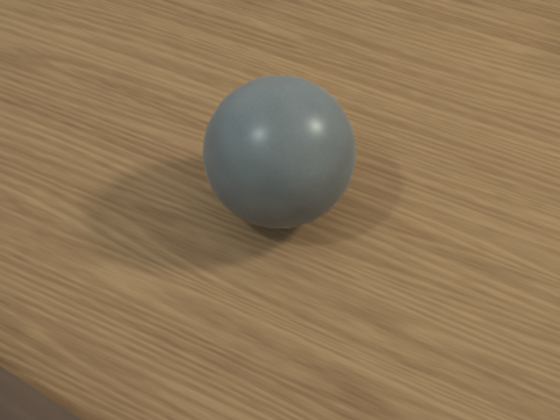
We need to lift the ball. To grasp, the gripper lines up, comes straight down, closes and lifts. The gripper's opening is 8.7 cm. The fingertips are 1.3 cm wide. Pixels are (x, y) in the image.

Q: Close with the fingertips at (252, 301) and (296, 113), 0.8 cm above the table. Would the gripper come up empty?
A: No.
